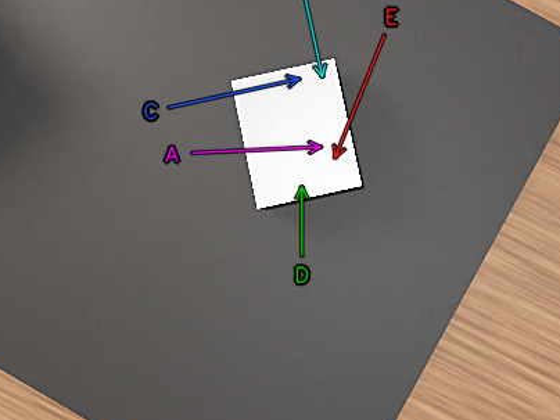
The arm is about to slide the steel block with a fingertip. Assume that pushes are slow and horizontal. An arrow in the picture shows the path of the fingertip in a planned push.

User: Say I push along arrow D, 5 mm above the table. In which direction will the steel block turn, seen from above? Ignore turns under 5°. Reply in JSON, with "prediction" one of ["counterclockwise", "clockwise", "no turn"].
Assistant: {"prediction": "no turn"}
